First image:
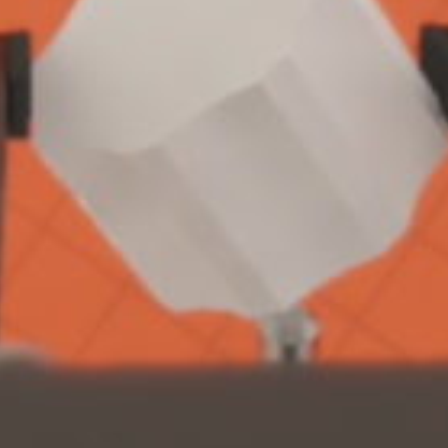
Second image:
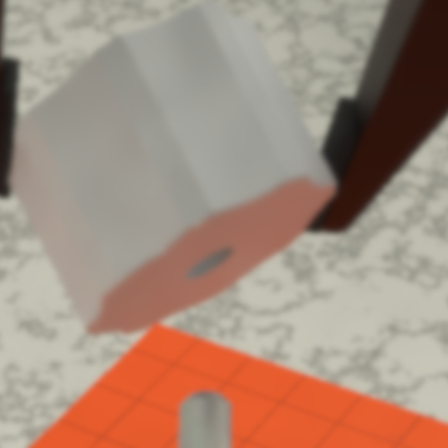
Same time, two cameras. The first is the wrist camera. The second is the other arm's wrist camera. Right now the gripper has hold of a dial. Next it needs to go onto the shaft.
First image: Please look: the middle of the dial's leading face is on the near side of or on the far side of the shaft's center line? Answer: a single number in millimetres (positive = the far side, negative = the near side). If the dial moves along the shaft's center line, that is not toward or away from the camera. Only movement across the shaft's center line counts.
0.0
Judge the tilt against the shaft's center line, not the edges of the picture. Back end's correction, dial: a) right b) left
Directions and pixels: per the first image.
a
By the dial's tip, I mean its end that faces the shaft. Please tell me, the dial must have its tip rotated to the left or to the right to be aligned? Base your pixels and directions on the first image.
To the left.
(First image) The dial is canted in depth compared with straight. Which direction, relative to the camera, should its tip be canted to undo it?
Toward the camera
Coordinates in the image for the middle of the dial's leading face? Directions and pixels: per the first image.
[290, 185]
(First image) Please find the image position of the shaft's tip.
[289, 313]
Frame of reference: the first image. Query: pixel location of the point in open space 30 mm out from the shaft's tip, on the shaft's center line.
[292, 47]
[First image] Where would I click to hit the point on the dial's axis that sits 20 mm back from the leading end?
[177, 28]
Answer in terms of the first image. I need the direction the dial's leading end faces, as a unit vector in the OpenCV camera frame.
[0.55, 0.70, 0.45]
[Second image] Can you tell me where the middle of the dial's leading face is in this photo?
[209, 263]
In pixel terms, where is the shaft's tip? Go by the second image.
[205, 395]
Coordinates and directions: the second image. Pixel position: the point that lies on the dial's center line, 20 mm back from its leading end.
[128, 106]
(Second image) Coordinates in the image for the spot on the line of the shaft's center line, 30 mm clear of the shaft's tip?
[213, 134]
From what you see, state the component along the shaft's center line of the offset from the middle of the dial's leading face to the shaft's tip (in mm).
15.2 mm
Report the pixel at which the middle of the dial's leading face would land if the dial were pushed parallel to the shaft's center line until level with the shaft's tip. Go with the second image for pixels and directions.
[206, 395]
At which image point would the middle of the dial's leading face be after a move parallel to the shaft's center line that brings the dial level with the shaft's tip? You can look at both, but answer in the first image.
[289, 313]
